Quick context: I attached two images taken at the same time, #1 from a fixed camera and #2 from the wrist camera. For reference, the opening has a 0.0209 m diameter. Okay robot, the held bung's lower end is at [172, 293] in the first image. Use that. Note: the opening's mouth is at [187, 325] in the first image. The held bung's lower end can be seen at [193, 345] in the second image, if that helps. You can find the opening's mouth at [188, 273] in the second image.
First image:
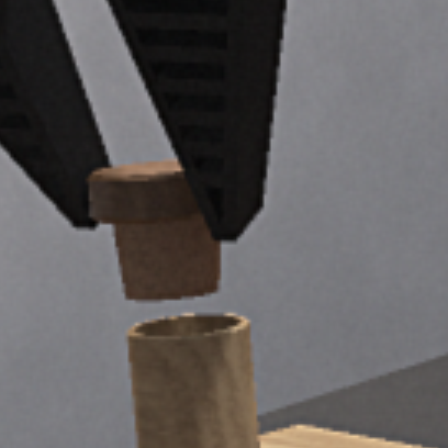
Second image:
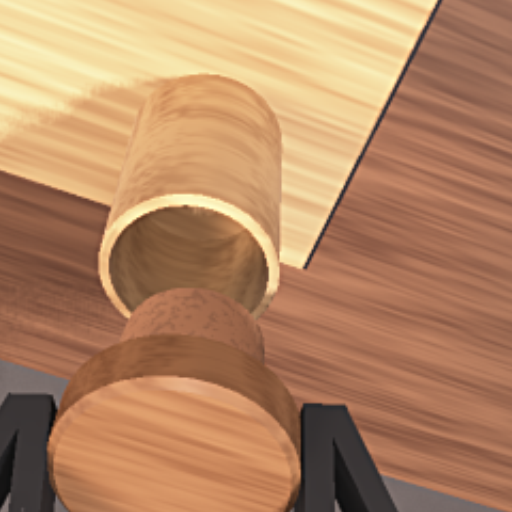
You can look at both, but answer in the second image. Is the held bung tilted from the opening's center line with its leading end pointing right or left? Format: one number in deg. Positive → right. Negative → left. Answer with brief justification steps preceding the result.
Leading end at [193, 345]
20 mm back along its center line: [176, 455]
If it were straight, that would be at [179, 459]
The difference has a component of 4.0 px left
At about 8.93 px/mm, that's 4.0 / 8.93 = 0.4 mm
Its rear end leans asin(0.4 / 20) = 1° that way, so its leading end points right
Answer: 1
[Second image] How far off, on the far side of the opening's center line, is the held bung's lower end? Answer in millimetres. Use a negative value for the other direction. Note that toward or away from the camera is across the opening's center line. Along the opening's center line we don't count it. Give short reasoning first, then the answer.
The second image: leading end at [193, 345], opening at [188, 273]
The first image: leading end at [172, 293], opening at [187, 325]
Let g be the gap along the axis, d the offset away from the second image's camera, and s the offset to the right in the second image
s ≈ 1.9 mm
In the second image it looks 9.0 mm out along the axis: 0.59 g + 0.81 d - 0.01 s = 9.0
In the first image it looks 6.3 mm out along the axis: 0.98 g - 0.14 d - 0.12 s = 6.3
Solving: g = 7.5 mm, d = 5.7 mm
Answer: 5.7
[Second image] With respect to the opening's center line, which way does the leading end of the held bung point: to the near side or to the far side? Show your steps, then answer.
Leading end at [193, 345]
20 mm back along its center line: [176, 455]
If it were straight, that would be at [179, 459]
The difference has a component of 3.6 px to the near side
At about 6.22 px/mm, that's 3.6 / 6.22 = 0.6 mm
Its rear end leans asin(0.6 / 20) = 2° that way, so its leading end points to the far side
Answer: Far side
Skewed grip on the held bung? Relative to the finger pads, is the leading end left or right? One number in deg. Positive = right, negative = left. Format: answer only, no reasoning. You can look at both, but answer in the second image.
4
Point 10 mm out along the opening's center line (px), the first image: [183, 273]
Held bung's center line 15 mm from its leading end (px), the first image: [165, 214]
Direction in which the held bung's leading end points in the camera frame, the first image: [0.09, 0.98, 0.18]
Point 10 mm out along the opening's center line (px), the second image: [182, 321]
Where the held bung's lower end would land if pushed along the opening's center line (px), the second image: [198, 309]
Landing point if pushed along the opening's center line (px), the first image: [175, 331]
